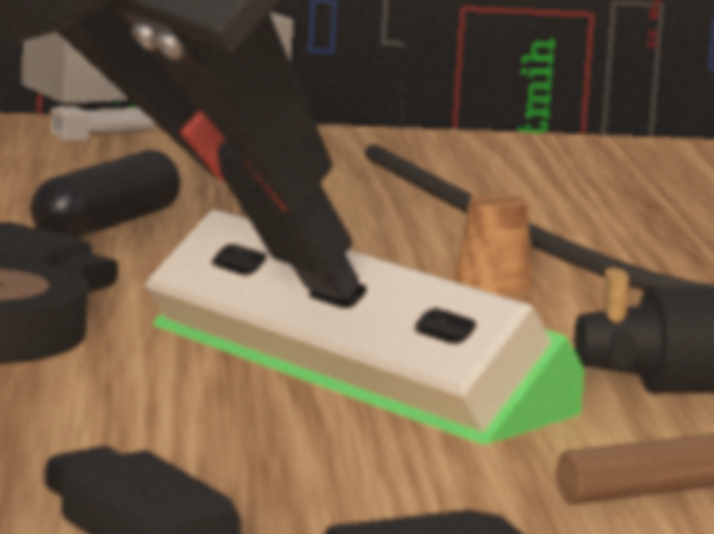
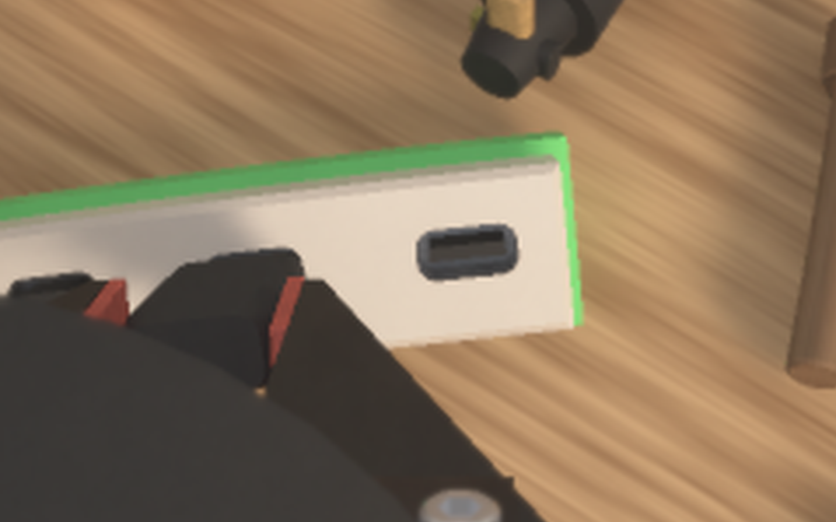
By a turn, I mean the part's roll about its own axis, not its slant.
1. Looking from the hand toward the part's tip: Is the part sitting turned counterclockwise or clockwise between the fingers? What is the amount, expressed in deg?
Counterclockwise, 6 degrees
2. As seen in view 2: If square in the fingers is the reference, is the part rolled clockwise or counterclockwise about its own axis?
Counterclockwise
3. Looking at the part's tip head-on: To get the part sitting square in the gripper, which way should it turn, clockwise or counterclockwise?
Counterclockwise
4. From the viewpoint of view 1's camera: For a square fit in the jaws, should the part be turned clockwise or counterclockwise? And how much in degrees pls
Clockwise, 6 degrees
